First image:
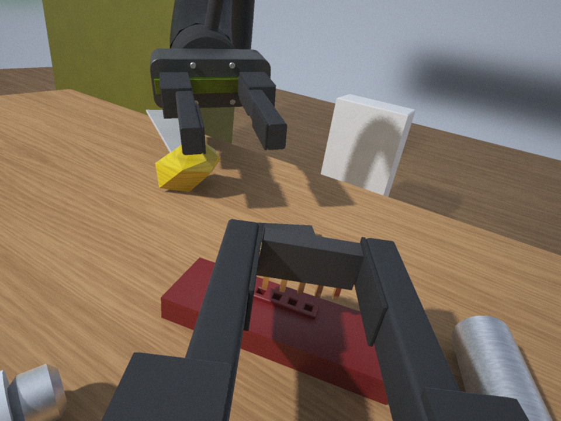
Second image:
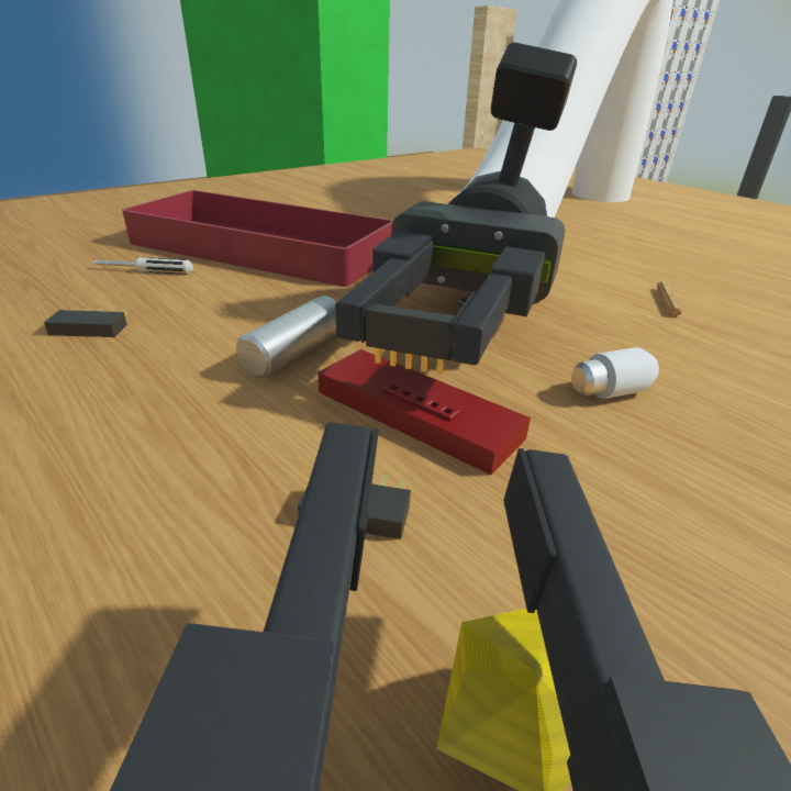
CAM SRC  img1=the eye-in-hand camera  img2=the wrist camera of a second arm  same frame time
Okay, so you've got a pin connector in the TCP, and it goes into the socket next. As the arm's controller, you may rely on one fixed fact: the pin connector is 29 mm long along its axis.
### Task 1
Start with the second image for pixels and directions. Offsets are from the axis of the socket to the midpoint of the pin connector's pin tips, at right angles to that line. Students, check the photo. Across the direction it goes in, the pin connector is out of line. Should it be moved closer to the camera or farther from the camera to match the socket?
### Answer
Closer
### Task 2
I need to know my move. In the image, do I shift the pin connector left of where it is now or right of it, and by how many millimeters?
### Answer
Right of it, 6.6 mm
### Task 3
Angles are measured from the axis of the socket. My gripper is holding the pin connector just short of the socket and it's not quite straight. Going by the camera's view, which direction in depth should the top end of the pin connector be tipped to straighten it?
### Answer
Toward the camera
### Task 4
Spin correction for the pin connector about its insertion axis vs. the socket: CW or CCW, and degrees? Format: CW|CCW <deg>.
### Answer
CW 17
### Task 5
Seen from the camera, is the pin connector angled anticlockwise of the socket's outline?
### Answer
Yes
